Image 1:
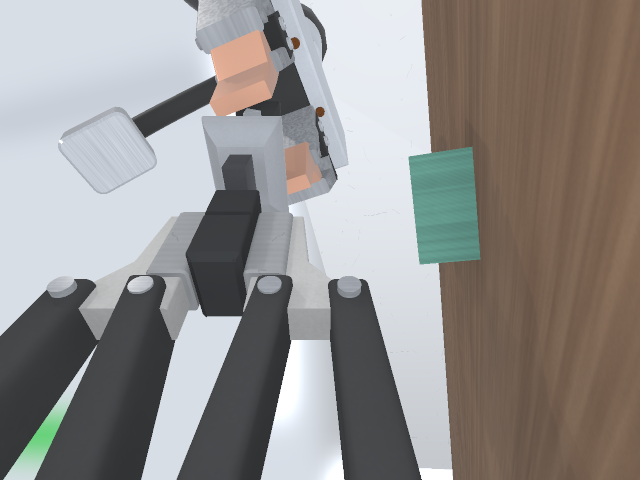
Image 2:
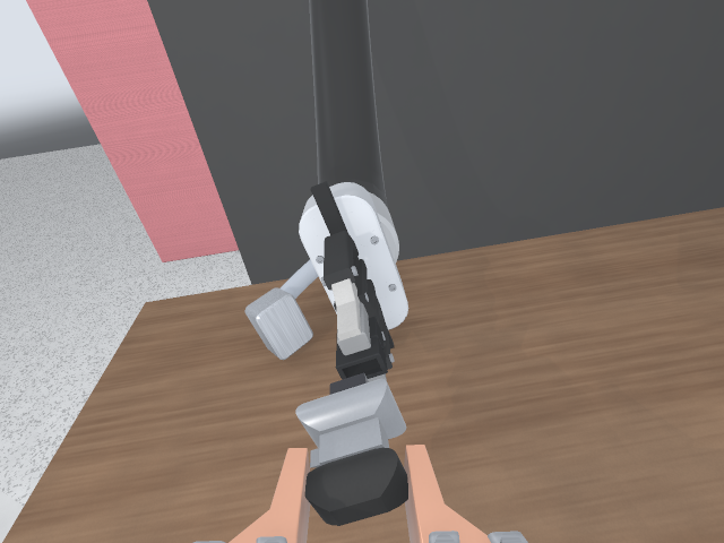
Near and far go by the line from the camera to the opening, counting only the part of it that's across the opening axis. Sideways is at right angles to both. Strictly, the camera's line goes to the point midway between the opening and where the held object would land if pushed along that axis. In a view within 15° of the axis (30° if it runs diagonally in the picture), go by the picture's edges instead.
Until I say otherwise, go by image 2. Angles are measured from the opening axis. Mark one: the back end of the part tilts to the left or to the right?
right

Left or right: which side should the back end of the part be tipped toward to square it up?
Left

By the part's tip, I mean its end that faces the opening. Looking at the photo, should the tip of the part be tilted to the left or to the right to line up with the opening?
To the right.

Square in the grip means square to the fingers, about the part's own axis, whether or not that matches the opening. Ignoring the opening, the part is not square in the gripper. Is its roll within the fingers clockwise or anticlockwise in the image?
Anticlockwise

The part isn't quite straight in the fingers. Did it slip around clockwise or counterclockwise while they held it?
It slipped around counterclockwise, 19 degrees.

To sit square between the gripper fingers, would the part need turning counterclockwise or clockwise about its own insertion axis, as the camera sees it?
Clockwise

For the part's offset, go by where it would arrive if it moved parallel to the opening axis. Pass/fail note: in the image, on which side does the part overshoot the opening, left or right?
Left

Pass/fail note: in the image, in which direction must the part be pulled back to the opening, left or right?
Right

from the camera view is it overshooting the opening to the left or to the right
to the left

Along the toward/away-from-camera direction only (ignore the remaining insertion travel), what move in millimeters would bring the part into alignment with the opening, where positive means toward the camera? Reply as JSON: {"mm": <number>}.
{"mm": -1}

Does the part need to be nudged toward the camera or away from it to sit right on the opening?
Away from it
